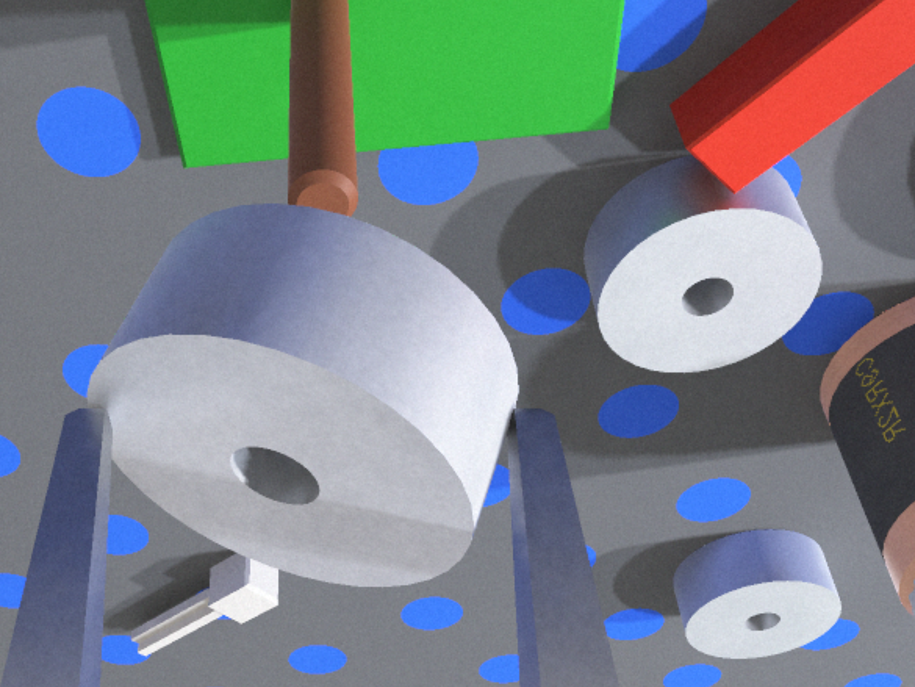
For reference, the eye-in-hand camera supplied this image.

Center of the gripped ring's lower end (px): [331, 350]
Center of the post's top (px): [322, 205]
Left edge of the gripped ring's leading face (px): [159, 304]
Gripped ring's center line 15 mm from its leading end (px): [284, 454]
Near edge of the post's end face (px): [322, 183]
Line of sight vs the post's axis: 37°
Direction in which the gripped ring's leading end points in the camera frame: [0.35, -0.80, 0.49]
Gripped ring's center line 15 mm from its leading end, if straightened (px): [333, 451]
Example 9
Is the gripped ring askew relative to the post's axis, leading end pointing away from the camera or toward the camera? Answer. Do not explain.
Toward
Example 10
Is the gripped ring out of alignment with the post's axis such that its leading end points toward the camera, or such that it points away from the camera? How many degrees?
Toward, 6°
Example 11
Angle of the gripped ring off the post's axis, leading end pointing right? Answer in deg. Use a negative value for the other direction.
21
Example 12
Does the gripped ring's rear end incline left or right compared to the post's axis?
Left
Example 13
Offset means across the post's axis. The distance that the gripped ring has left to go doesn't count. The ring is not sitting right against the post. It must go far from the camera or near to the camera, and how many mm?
Far from the camera, by 3.7 mm.
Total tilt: 22°
